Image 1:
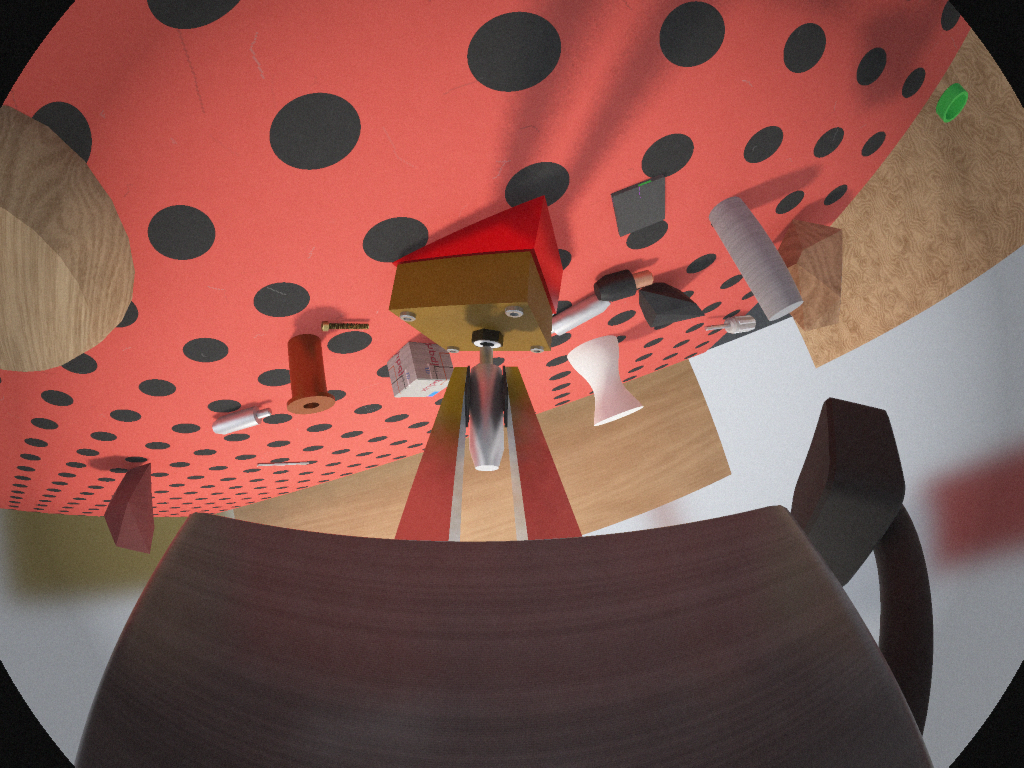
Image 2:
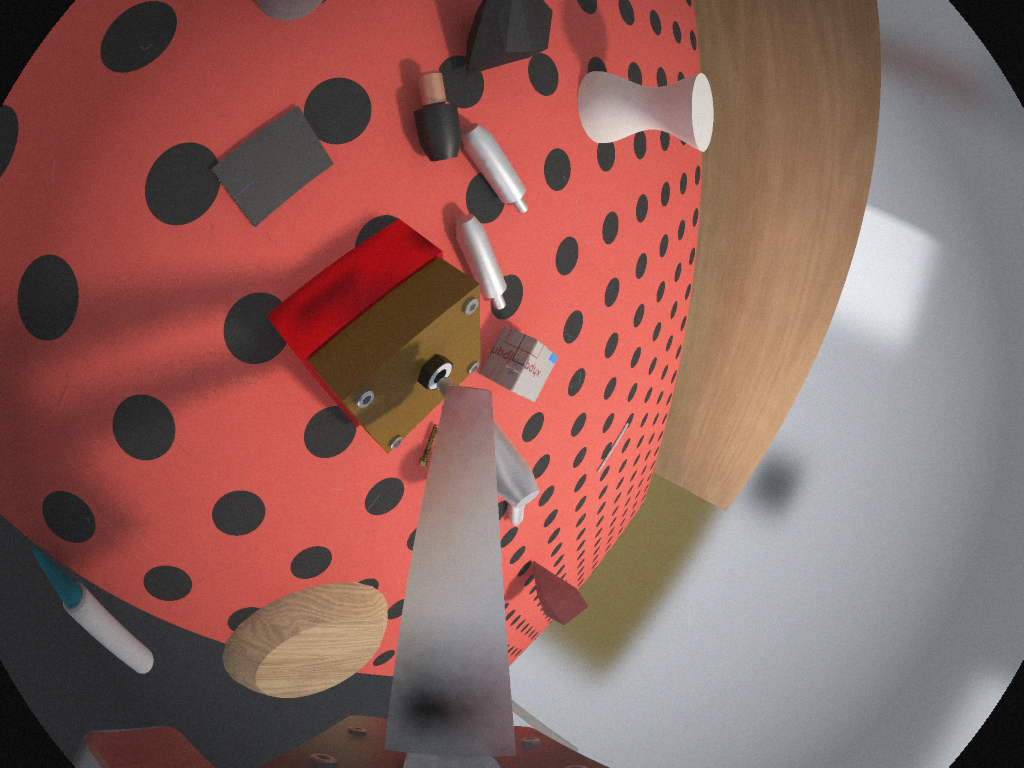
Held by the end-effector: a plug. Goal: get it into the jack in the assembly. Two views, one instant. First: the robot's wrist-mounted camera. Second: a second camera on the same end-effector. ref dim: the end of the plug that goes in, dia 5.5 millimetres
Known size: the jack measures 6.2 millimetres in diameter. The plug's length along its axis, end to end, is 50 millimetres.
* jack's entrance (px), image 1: (487, 344)
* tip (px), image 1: (486, 348)
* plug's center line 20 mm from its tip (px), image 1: (486, 392)
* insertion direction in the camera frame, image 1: [0.07, -0.98, 0.18]
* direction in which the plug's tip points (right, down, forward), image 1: [-0.04, -0.88, 0.47]
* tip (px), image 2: (442, 381)
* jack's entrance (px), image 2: (440, 376)
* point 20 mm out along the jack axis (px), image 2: (483, 412)
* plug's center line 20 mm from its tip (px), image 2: (472, 424)
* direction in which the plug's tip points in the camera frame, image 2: [-0.56, -0.67, 0.48]
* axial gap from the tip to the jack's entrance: 1.9 mm
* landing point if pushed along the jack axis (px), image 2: (438, 377)
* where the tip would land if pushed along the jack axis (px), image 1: (486, 343)
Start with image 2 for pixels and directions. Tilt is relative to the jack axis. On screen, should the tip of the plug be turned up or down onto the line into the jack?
down
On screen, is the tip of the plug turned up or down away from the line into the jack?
up
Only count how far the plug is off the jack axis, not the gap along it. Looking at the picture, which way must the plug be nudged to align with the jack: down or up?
Up
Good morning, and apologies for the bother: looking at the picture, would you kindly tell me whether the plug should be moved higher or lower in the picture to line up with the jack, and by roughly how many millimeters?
Higher, by 0.8 mm
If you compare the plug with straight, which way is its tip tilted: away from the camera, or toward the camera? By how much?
Away from the camera, 14 degrees
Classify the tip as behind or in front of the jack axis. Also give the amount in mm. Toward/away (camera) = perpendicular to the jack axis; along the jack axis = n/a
0.2 mm in front
